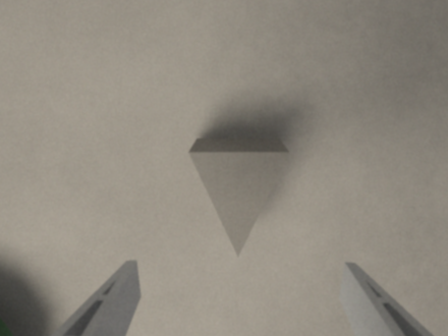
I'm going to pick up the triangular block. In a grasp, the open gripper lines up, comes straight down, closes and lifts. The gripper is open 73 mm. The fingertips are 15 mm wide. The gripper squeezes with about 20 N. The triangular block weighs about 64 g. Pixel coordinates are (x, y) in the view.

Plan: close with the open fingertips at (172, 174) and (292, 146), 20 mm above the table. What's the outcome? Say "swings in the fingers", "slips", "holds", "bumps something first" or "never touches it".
holds
